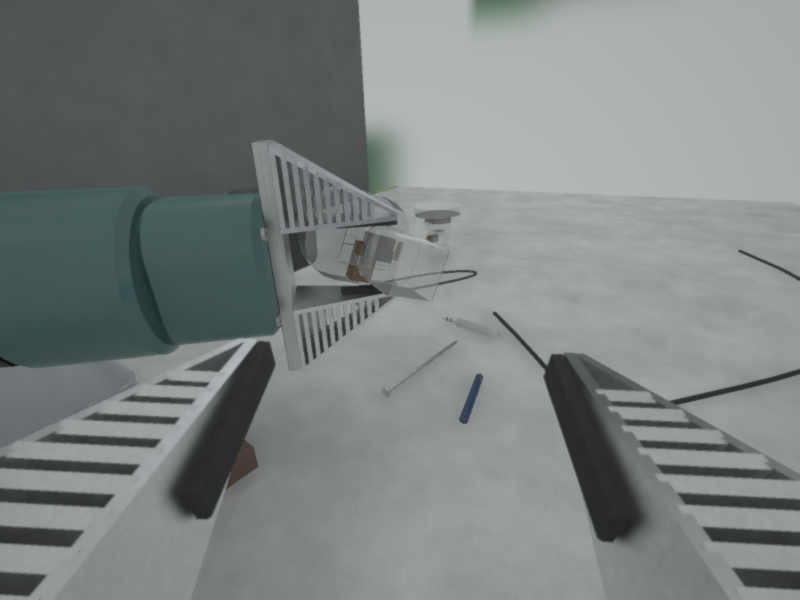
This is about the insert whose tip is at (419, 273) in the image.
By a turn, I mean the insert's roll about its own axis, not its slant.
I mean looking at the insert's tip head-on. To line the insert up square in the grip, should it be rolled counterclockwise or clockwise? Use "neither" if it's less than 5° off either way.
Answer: Counterclockwise
